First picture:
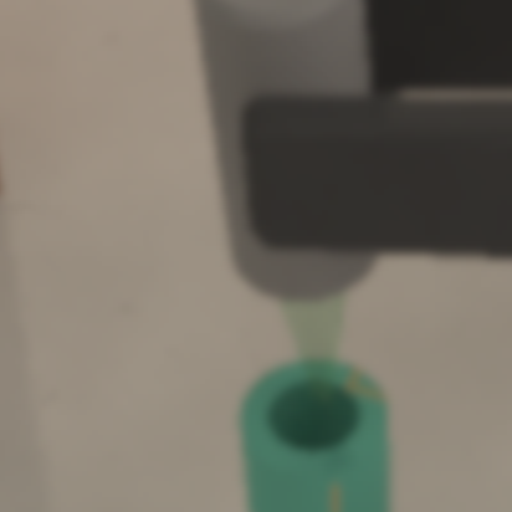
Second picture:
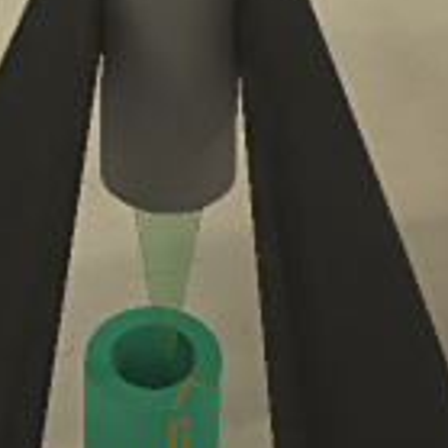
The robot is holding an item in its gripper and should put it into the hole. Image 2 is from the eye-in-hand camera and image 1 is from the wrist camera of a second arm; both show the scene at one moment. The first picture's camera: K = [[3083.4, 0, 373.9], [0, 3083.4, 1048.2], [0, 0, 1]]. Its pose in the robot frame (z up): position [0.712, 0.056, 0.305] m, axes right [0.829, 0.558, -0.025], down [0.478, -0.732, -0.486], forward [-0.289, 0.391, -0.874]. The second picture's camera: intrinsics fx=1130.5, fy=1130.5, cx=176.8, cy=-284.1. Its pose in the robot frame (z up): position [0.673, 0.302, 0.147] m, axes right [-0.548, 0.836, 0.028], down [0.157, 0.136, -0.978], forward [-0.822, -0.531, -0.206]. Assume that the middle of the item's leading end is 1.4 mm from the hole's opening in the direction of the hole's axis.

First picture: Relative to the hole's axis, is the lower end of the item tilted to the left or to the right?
Right
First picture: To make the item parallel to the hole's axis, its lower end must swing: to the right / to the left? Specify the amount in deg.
Left, 2 degrees
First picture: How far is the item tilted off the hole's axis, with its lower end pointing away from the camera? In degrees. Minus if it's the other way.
1
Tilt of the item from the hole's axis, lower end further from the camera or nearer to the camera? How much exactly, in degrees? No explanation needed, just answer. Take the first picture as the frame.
Further, 1 degree
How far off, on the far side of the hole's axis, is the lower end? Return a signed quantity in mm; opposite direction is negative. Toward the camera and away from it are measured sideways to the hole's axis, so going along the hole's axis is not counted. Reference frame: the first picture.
1.4
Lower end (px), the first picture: (324, 396)
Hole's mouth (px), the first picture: (313, 415)
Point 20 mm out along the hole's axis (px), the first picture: (306, 288)
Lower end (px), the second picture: (165, 353)
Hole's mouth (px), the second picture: (153, 355)
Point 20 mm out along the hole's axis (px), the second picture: (157, 209)
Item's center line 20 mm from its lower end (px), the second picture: (167, 201)
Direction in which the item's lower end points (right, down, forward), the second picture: [-0.01, 0.99, 0.17]
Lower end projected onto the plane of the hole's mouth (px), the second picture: (165, 363)
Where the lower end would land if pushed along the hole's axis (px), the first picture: (324, 404)
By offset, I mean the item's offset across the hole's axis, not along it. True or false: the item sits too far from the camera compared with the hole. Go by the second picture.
False
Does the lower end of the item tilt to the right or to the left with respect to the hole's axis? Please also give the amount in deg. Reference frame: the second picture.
Right, 1 degree
